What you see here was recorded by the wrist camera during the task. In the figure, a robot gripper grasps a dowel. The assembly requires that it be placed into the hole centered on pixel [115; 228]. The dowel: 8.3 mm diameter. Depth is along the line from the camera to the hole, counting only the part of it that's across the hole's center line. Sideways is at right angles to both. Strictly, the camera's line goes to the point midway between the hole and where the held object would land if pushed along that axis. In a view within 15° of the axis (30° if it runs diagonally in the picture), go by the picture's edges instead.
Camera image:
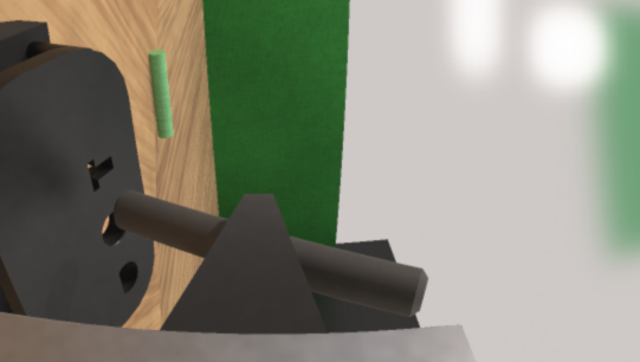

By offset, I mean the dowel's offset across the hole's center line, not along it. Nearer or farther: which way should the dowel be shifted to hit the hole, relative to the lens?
Farther

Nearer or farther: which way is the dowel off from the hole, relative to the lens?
Nearer

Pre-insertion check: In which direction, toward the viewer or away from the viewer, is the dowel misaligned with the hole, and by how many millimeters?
Toward the viewer, 13.0 mm

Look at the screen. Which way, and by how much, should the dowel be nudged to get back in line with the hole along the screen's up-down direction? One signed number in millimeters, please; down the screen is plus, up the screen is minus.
+4.8 mm

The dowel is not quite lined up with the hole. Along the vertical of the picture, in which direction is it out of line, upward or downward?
Upward

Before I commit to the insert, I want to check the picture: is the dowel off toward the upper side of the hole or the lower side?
It's off toward the upper side in the picture.
